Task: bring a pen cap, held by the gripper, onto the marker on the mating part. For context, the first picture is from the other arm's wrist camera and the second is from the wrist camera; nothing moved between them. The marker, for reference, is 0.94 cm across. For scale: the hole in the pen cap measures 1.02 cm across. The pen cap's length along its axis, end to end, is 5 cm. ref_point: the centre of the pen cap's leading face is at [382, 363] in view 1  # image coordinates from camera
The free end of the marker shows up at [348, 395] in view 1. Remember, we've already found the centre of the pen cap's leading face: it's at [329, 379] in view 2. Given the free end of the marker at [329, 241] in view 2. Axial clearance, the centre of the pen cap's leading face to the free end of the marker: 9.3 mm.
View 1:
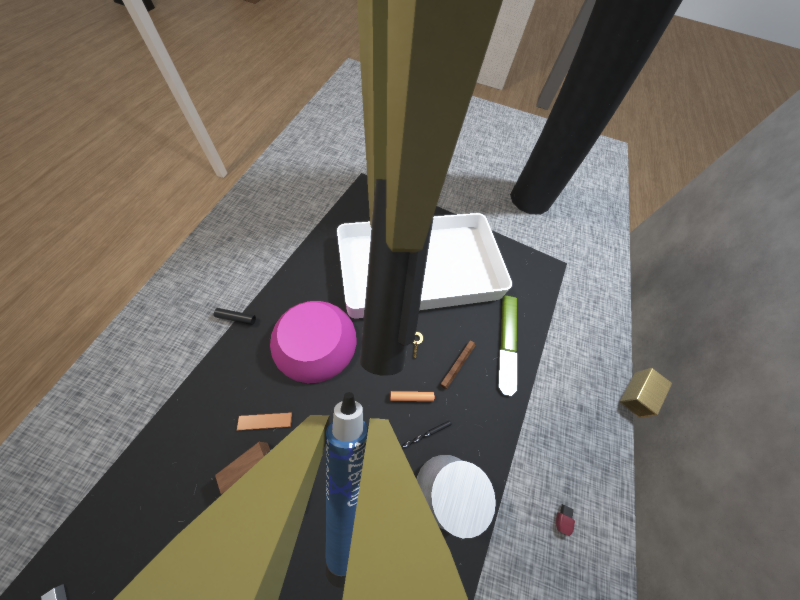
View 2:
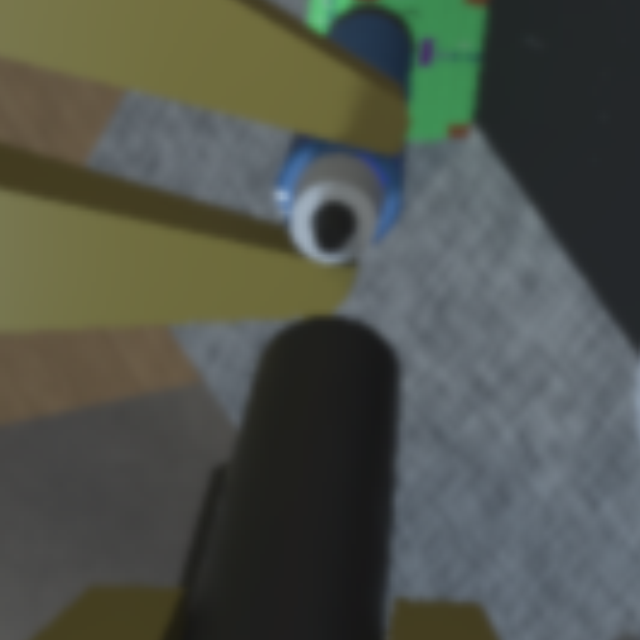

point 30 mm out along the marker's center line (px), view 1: [352, 298]
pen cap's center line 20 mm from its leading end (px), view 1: [389, 299]
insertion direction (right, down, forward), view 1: [-0.09, 0.94, 0.34]
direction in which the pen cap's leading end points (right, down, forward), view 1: [-0.12, 0.93, 0.34]
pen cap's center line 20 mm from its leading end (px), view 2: [307, 506]
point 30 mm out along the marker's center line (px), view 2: [300, 387]
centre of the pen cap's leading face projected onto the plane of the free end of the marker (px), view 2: [336, 335]
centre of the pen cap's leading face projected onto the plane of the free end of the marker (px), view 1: [380, 389]
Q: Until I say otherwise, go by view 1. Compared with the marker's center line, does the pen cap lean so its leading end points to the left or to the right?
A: left
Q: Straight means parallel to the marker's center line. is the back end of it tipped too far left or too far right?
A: right
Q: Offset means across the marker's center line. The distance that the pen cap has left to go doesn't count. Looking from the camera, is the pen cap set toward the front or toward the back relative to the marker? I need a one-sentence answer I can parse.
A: It is set toward the back.
